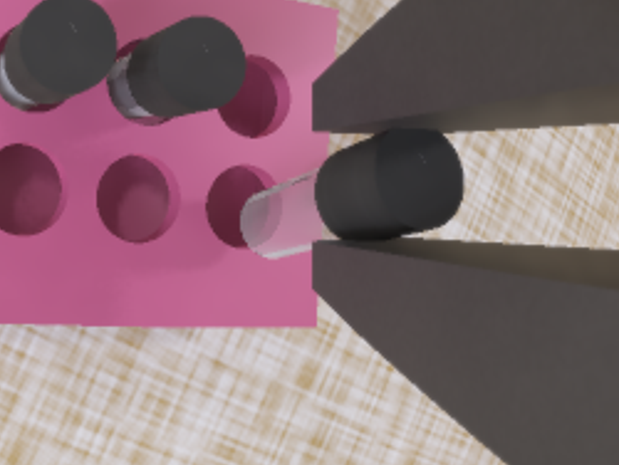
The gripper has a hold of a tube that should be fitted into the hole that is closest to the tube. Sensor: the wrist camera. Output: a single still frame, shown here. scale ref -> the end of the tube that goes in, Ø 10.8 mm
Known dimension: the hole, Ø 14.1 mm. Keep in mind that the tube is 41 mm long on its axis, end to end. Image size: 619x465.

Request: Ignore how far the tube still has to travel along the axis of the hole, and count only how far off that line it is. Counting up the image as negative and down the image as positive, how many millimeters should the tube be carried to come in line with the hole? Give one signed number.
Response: -3 mm
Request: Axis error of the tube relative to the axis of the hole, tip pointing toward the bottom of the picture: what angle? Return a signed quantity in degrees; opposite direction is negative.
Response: 10
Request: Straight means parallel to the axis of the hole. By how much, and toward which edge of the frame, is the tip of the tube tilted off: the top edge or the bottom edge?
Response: 10° toward the bottom edge
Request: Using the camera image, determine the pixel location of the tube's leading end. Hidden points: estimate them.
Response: (268,225)
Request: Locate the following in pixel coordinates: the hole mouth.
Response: (245,206)
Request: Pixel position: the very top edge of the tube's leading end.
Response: (268,194)
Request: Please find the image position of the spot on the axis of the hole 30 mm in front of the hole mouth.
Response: (337,211)
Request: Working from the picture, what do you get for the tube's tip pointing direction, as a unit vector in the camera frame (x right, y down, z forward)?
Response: [-0.55, 0.17, 0.82]
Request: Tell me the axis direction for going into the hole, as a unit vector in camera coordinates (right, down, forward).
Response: [-0.56, 0.00, 0.83]
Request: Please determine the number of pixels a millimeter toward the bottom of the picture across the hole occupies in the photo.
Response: 6.0
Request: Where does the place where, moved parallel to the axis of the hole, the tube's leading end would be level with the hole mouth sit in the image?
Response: (244,222)
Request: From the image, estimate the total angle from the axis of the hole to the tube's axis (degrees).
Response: 10
